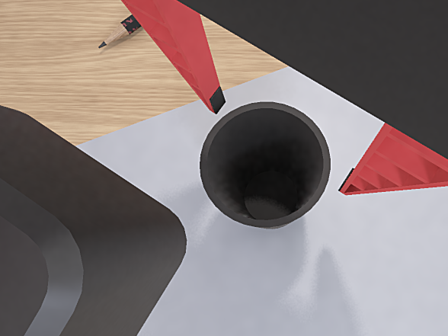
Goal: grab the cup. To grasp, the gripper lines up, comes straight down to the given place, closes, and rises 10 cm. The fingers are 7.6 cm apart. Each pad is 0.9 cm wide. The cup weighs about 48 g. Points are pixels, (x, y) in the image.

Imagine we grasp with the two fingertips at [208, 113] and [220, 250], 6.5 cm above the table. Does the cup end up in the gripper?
No
